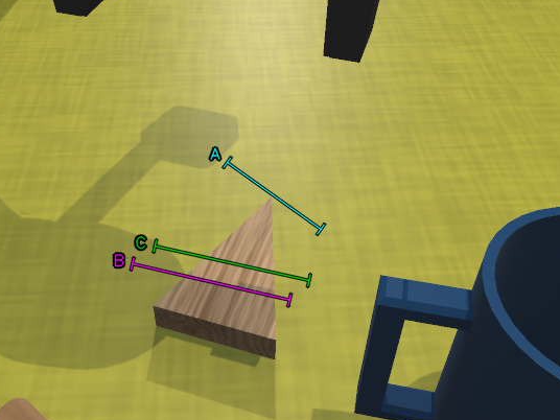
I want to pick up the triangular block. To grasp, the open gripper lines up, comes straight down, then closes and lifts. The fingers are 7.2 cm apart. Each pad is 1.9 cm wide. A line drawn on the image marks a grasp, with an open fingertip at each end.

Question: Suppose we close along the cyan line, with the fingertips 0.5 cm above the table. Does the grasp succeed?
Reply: No.
